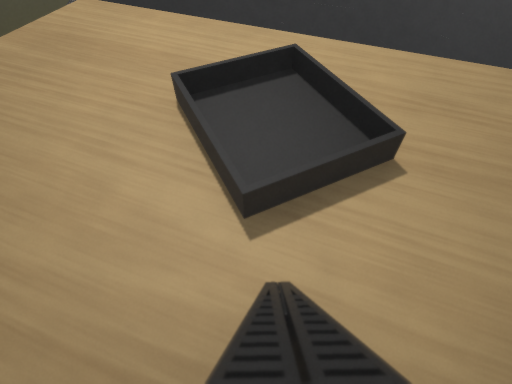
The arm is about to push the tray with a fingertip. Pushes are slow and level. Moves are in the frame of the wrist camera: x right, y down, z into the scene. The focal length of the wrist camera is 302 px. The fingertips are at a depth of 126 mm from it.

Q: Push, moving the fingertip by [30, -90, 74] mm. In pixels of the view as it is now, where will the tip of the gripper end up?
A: [315, 120]

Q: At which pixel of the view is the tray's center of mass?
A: [274, 118]

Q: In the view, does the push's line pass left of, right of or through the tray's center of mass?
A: Right of it

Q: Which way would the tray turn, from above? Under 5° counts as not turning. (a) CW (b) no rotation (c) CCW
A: c

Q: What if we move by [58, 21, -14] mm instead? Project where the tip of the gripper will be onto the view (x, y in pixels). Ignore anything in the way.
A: [436, 363]
